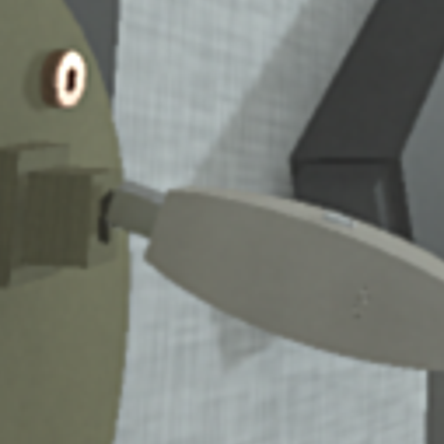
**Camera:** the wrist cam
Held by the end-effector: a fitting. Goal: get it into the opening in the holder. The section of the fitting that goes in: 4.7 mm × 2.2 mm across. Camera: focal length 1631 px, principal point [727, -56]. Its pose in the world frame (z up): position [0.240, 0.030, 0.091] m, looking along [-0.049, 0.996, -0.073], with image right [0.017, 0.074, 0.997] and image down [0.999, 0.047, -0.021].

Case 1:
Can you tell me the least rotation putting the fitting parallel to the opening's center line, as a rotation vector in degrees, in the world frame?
[0, -16, 0]

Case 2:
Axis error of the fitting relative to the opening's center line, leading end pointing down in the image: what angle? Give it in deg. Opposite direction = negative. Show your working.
Leading end at [115, 203]
30 mm back along its center line: [403, 307]
If it were straight, that would be at [420, 222]
The difference has a component of 86.0 px down in the image
At about 10.75 px/mm, that's 86.0 / 10.75 = 8.0 mm
Its rear end leans asin(8.0 / 30) = 15° that way, so its leading end points up in the image
So: -15

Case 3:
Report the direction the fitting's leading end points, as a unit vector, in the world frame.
[-0.34, 0.00, -0.94]

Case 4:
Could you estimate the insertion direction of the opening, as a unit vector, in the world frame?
[-0.07, 0.00, -1.00]

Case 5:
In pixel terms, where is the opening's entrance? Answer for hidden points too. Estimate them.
[105, 218]

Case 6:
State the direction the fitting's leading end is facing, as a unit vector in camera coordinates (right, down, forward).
[-0.94, -0.32, 0.08]

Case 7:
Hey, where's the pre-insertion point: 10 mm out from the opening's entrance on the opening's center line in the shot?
[205, 224]

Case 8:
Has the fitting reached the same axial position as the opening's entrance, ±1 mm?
Yes

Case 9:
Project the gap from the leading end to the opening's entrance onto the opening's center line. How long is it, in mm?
0.8 mm

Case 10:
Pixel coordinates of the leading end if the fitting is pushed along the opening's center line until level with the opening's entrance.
[107, 202]

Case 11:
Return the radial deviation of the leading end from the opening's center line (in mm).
1.5
